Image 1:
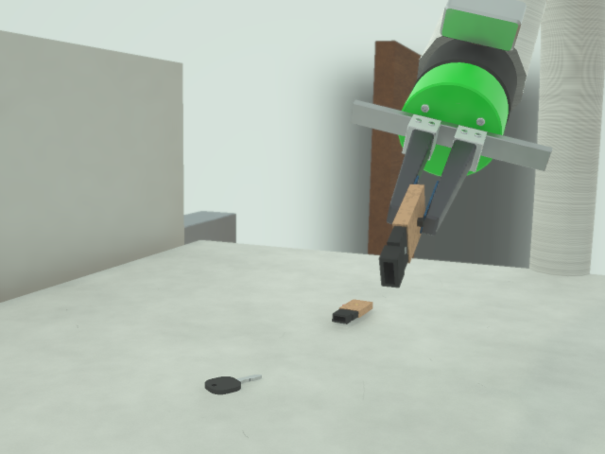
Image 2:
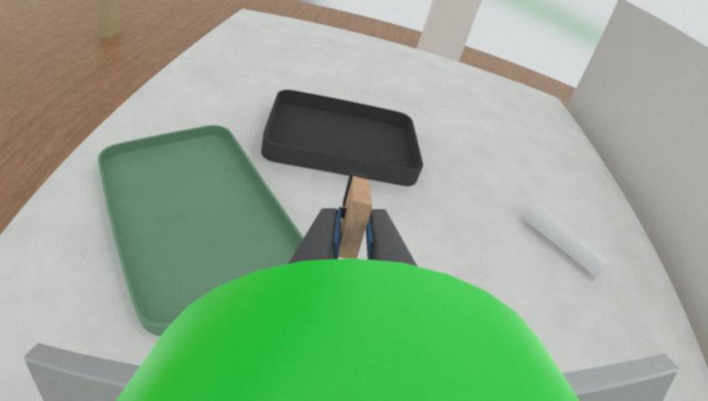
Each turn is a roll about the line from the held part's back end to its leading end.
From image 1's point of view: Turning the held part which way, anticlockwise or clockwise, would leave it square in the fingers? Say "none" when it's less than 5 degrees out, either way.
Clockwise
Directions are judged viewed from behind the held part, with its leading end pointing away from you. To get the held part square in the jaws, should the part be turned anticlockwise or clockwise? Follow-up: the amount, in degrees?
14 degrees anticlockwise
